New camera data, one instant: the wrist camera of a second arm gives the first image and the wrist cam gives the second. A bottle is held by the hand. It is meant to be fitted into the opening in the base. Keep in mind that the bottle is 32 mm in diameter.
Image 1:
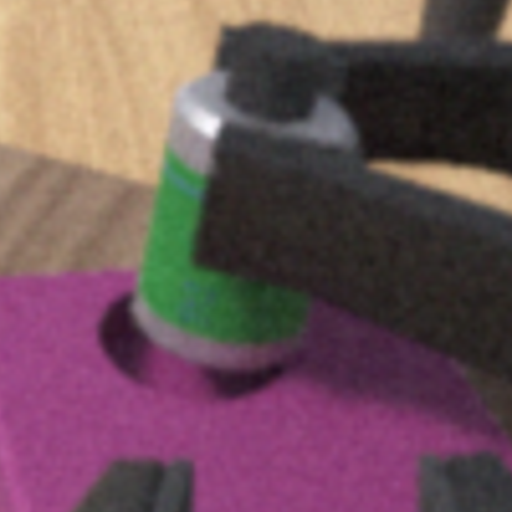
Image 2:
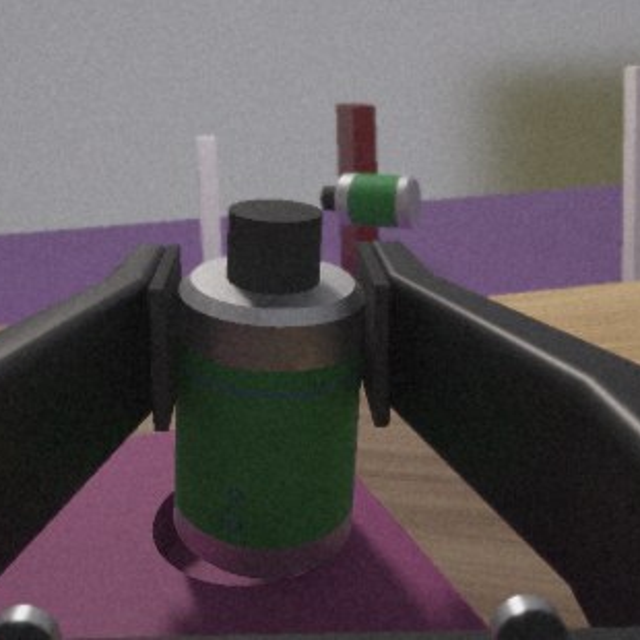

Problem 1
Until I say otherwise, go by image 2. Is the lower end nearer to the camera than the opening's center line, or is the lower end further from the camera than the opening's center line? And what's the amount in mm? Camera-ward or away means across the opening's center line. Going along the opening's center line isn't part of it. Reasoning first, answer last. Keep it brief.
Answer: Image 2: lower end at [262, 521], opening at [250, 516]
Image 1: lower end at [216, 327], opening at [195, 338]
Let g be the gap along the axis, d the offset away from image 2's camera, and s the offset to the right in image 2
s ≈ 2.1 mm
In image 2 it looks -0.9 mm out along the axis: 0.84 g + 0.55 d = -0.9
In image 1 it looks 3.6 mm across the axis (right is positive): -0.99 d - 0.11 s = 3.6
Solving: g = 1.5 mm, d = -3.9 mm
So: nearer, 3.9 mm

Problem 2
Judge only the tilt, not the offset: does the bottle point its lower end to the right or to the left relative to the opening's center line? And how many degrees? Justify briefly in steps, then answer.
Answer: Lower end at [262, 521]
50 mm back along its center line: [273, 255]
If it were straight, that would be at [249, 251]
The difference has a component of 23.4 px to the right
At about 5.82 px/mm, that's 23.4 / 5.82 = 4.0 mm
Its back end leans asin(4.0 / 50) = 5° that way, so its lower end points to the left
So: left, 5°

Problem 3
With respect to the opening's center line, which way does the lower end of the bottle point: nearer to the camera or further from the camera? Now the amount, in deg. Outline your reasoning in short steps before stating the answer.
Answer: If it were straight, the bottle would be seen about 57° from end-on
It's seen about 54° from end-on
Its back end leans 57 - 54 = 3° nearer to the camera, so its lower end points further from the camera
So: further, 3°

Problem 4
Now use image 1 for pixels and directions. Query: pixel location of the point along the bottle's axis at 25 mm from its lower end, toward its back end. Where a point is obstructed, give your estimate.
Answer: [243, 211]

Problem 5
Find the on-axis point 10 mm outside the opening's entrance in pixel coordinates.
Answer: [202, 295]

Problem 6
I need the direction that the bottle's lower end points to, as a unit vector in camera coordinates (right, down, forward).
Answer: [-0.23, 0.85, 0.47]

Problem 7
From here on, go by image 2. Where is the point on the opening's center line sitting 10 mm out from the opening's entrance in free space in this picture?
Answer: [248, 465]

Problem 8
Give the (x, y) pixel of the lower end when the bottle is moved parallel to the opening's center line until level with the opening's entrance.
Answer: [262, 528]

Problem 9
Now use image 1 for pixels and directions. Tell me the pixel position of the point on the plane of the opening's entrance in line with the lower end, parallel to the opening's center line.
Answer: [215, 333]
